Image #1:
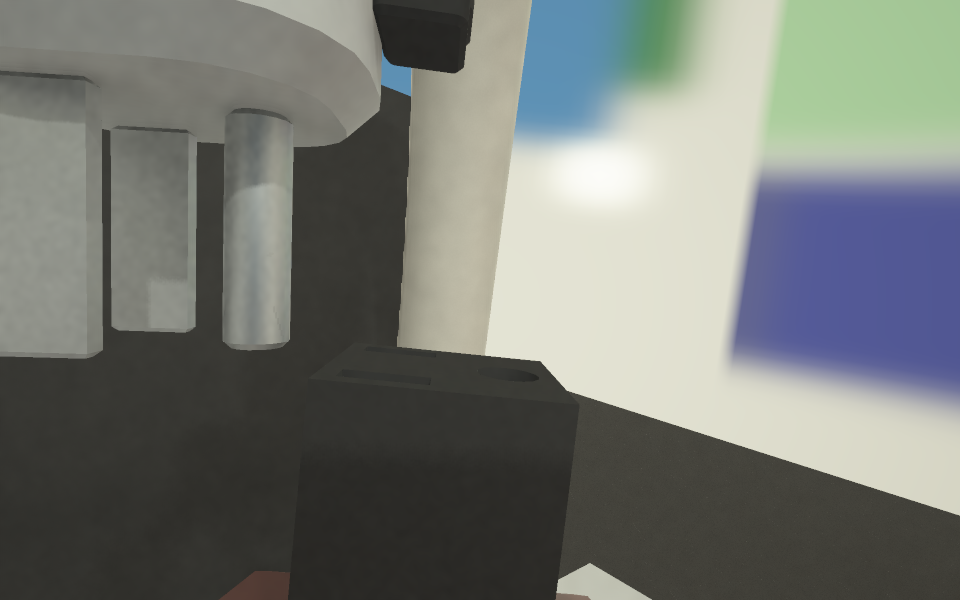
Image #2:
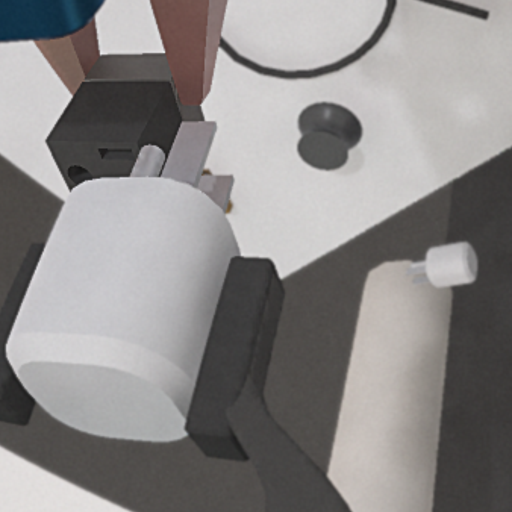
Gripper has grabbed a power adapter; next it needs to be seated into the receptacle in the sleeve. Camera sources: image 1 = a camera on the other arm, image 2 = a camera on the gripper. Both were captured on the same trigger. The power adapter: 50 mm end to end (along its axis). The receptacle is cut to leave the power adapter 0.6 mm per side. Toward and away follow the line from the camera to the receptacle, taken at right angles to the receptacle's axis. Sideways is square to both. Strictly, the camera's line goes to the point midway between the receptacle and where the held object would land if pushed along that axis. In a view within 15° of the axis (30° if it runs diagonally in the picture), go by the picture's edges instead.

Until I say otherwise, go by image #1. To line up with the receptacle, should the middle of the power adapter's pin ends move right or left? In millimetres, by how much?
Right, 22 mm

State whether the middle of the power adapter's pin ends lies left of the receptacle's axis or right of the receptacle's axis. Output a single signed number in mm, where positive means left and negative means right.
+22

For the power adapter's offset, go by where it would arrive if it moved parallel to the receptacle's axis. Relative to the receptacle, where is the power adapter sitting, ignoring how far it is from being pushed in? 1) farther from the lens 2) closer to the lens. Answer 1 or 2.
2

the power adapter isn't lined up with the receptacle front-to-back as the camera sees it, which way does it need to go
back, away from the camera
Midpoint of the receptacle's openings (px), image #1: [447, 368]
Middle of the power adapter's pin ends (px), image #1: [177, 343]
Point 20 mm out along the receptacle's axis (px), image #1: [469, 158]
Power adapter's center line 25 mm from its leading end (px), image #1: [179, 5]
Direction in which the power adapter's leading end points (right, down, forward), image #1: [-0.04, 1.00, 0.07]
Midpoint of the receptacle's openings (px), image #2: [104, 177]
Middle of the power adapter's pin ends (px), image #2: [182, 151]
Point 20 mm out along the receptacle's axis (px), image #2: [66, 256]
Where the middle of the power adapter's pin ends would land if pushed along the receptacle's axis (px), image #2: [185, 145]
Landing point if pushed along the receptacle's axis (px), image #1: [176, 364]
